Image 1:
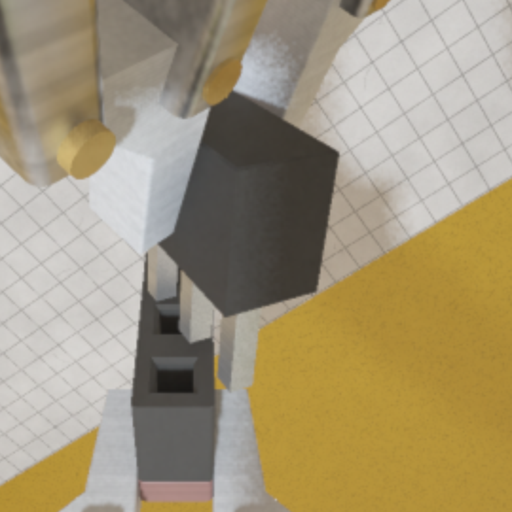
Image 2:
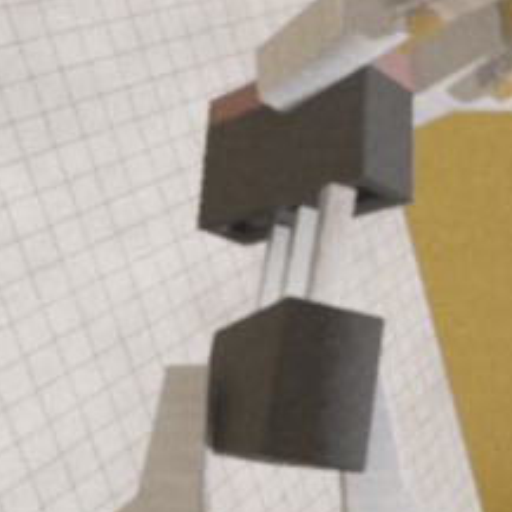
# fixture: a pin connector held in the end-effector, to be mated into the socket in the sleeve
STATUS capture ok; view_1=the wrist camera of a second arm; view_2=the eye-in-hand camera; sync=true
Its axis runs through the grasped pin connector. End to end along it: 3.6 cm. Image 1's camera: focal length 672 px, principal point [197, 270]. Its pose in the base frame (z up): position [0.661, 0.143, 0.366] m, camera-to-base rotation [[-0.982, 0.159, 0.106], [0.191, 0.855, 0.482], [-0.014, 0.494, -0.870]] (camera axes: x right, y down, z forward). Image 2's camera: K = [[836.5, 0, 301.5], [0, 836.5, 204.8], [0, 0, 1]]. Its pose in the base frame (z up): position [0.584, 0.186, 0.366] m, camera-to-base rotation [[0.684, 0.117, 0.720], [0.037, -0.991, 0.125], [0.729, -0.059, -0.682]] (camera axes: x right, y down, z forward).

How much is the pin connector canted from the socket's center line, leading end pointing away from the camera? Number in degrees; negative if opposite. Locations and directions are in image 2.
-3
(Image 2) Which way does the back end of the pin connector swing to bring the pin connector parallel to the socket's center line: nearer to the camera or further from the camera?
Nearer
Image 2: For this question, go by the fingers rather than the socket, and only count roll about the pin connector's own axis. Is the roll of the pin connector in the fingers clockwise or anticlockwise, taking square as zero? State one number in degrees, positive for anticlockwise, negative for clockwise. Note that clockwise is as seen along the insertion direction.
-20
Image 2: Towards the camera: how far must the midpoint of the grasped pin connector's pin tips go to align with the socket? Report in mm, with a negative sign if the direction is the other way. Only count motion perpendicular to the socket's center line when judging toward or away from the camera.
-6
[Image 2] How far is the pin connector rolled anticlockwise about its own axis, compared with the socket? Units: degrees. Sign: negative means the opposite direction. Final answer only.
27
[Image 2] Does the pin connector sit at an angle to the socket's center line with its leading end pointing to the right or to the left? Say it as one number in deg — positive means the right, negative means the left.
6
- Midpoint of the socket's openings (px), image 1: [176, 318]
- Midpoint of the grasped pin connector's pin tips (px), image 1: [195, 333]
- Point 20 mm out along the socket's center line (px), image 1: [173, 215]
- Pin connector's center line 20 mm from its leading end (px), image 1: [200, 217]
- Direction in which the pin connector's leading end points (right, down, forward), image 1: [-0.04, 0.85, 0.53]
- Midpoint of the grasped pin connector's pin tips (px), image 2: [307, 212]
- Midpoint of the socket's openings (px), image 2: [298, 215]
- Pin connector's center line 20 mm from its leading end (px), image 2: [285, 345]
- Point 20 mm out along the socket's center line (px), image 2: [291, 342]
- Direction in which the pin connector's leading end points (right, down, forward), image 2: [0.16, -0.93, 0.32]
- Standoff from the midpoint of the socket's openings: 1 mm
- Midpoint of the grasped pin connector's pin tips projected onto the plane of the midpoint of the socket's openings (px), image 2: [308, 202]
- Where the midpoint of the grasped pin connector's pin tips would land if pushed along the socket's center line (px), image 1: [195, 340]
